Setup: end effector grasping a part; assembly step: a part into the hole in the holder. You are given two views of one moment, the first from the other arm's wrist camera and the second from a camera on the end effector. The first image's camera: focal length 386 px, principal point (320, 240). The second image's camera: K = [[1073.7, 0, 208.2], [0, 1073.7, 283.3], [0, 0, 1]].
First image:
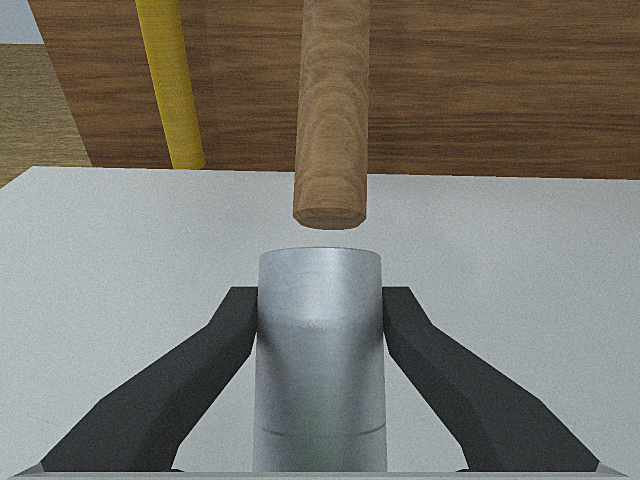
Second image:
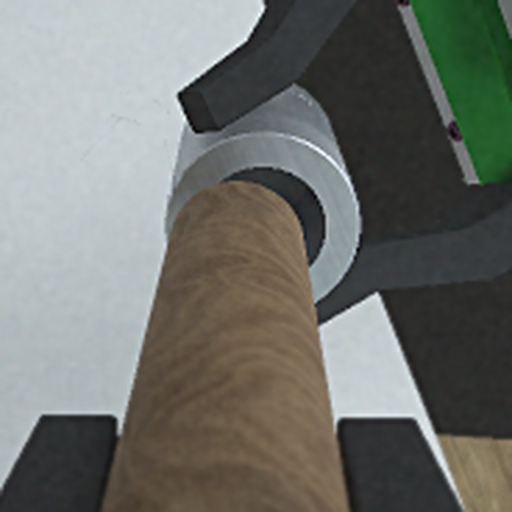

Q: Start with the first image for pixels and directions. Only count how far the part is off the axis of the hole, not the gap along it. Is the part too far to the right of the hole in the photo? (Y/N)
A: Y
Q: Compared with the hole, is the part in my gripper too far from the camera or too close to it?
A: It's too far from the camera.
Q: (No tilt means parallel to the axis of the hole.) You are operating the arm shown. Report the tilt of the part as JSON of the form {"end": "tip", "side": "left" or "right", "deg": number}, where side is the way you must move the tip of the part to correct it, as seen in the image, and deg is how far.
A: {"end": "tip", "side": "right", "deg": 2}
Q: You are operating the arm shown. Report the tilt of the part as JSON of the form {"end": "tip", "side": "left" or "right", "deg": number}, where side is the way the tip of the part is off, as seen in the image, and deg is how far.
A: {"end": "tip", "side": "left", "deg": 2}
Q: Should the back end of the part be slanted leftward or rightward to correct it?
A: It should be slanted leftward.
